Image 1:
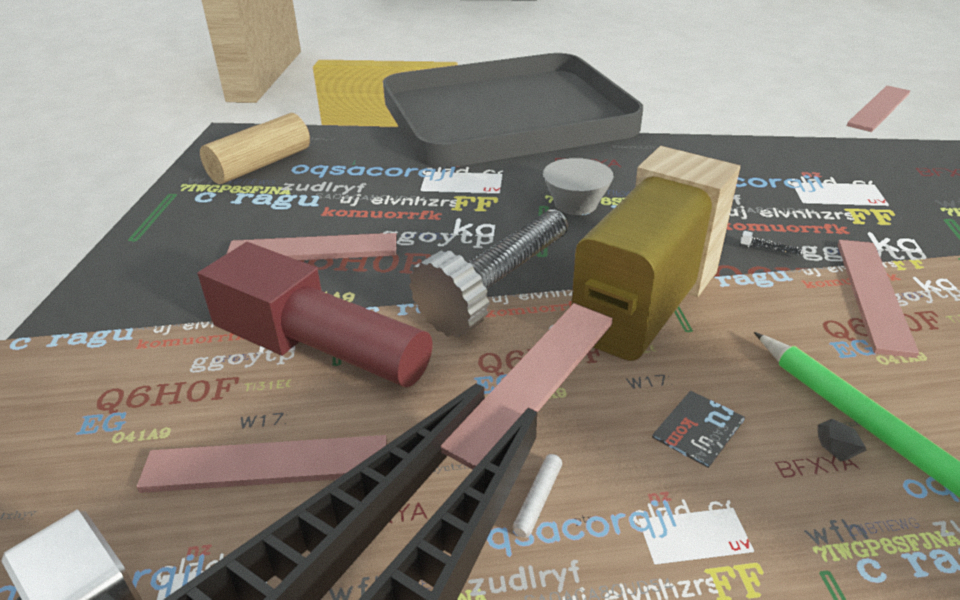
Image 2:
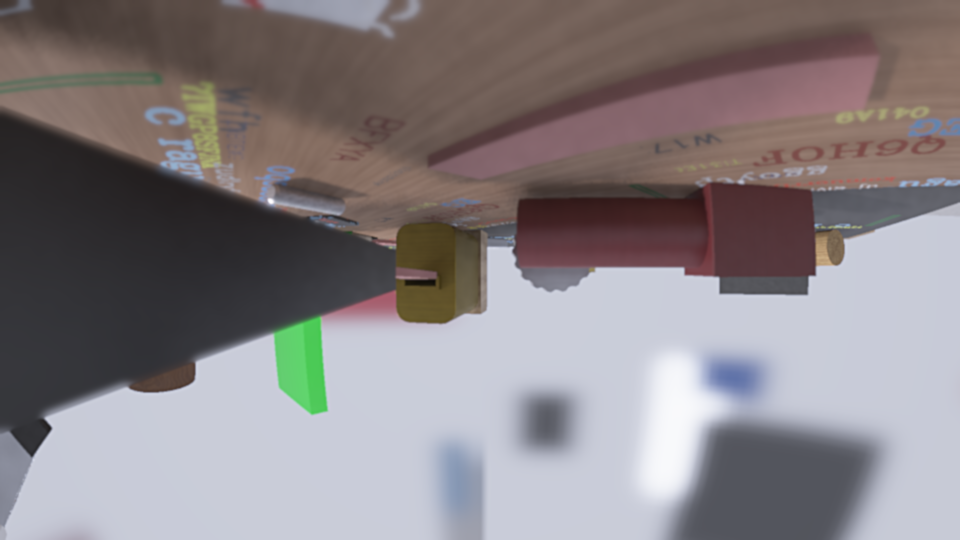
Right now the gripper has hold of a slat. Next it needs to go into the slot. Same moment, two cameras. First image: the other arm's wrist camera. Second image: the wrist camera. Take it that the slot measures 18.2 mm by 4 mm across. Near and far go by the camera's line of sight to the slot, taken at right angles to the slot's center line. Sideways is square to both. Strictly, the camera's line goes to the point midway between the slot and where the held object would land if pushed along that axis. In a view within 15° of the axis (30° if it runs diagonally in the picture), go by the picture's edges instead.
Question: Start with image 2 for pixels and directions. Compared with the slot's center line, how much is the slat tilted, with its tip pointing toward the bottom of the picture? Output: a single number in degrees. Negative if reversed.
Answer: 2

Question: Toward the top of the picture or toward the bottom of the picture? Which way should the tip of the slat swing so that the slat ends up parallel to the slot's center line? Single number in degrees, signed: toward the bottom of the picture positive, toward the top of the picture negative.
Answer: -2

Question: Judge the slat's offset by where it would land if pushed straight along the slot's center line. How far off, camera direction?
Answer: 3 mm too close to the camera.

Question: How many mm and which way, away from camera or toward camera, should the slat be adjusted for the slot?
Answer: 3 mm away from the camera.

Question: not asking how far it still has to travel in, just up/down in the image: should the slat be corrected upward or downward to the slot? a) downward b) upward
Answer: a

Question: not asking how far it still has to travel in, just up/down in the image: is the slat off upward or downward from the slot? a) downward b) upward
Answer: b

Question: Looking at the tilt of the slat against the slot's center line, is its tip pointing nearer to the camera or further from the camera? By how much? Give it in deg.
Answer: Further, 2°

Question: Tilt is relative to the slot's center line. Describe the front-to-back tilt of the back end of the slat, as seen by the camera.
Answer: Leaning toward the camera
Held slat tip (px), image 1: [592, 313]
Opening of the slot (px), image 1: [607, 299]
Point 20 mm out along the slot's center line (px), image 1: [585, 324]
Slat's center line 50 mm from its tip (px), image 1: [527, 387]
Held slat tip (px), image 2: [420, 275]
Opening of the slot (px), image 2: [419, 282]
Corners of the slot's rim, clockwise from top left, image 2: [404, 278], [435, 279], [435, 286], [404, 286]
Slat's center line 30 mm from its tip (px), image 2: [398, 273]
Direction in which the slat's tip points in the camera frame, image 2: [0.16, 0.04, 0.99]
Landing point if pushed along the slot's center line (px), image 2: [424, 275]
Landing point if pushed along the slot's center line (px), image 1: [600, 304]
